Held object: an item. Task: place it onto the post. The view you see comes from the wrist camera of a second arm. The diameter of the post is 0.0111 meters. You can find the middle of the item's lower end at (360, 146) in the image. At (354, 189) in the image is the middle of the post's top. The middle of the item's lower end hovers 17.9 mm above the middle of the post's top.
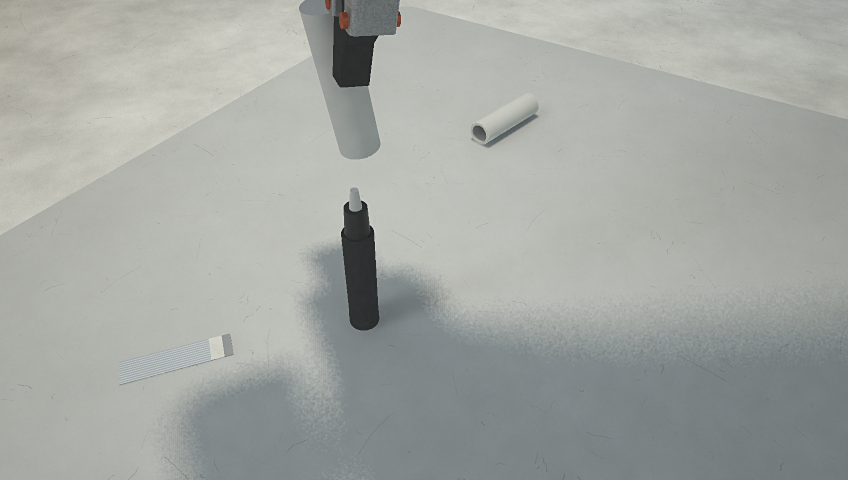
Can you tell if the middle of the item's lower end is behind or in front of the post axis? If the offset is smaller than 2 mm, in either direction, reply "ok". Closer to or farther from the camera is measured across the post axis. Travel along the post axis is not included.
Behind
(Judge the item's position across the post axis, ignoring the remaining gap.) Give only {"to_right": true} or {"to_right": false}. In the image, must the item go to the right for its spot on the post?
{"to_right": false}
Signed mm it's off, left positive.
-3.6 mm
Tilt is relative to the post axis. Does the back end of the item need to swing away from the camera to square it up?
Yes
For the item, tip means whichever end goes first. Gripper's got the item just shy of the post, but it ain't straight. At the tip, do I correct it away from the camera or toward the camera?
Toward
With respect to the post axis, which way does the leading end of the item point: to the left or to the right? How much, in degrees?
Right, 9 deg
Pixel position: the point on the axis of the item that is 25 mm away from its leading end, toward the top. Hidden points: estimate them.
(346, 91)
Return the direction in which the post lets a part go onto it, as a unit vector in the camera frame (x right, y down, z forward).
[-0.02, 0.74, 0.68]
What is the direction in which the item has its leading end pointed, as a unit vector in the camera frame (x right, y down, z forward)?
[0.13, 0.69, 0.71]
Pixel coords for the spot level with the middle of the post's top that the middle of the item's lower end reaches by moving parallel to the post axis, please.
(362, 183)
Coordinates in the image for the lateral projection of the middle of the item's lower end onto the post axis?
(351, 153)
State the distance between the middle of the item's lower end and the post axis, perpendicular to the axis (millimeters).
5.3 mm
